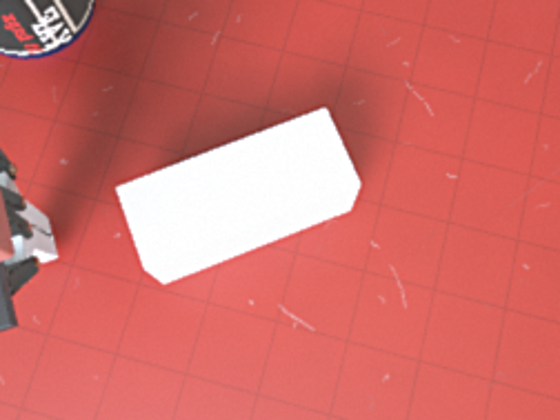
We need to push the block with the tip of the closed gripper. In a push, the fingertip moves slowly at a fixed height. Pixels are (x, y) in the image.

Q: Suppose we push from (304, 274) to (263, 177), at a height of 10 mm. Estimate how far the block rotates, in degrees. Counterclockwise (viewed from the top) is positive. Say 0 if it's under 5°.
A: 46
